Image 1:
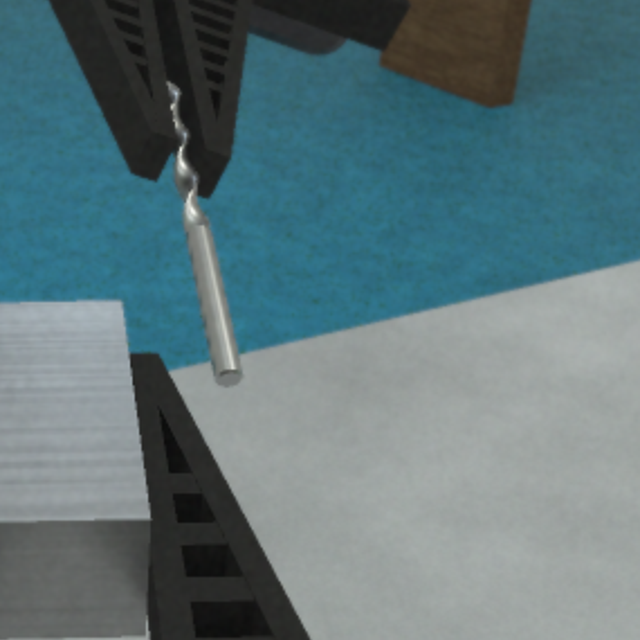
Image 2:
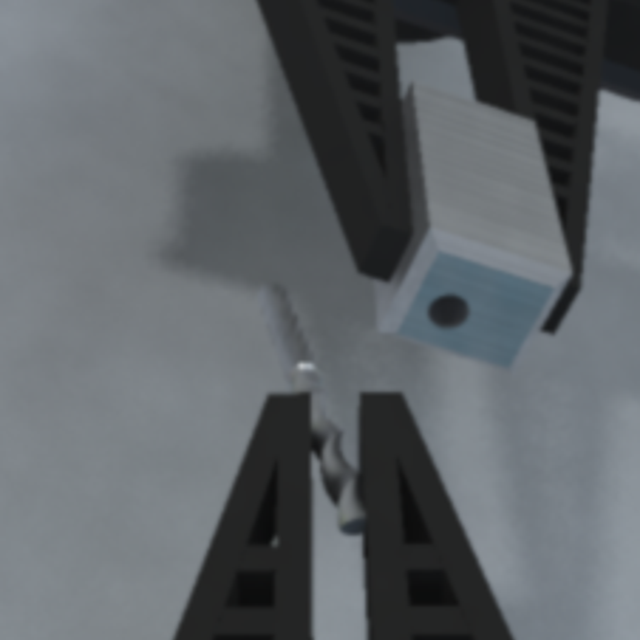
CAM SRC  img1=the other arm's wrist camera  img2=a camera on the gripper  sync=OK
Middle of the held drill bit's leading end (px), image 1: (229, 380)
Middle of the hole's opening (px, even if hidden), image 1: (69, 356)
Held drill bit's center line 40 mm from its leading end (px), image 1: (182, 158)
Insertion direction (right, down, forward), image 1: [0.01, 0.52, -0.85]
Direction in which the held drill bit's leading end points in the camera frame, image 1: [0.06, 0.75, -0.66]
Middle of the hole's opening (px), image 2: (448, 311)
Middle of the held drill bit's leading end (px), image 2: (272, 296)
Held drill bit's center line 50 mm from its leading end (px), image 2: (348, 493)
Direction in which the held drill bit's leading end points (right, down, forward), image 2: [-0.14, -0.32, 0.94]
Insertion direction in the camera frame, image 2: [0.01, -0.56, 0.83]
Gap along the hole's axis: 0.7 mm
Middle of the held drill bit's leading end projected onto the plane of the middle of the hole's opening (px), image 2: (272, 292)
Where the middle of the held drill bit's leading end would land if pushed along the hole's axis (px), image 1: (230, 383)

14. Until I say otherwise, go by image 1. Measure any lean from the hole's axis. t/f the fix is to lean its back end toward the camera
false

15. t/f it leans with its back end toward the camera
true

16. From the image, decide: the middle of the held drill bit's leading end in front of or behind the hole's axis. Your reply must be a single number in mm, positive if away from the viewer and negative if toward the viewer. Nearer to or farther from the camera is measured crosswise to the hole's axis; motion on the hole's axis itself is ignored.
+7.9

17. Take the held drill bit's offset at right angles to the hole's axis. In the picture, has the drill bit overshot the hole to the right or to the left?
It has overshot to the right.

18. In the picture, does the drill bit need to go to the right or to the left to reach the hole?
It needs to go to the left.

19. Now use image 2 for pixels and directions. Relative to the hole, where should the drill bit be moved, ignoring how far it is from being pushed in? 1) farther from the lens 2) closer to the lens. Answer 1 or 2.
1

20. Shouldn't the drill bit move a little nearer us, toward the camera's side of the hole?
No
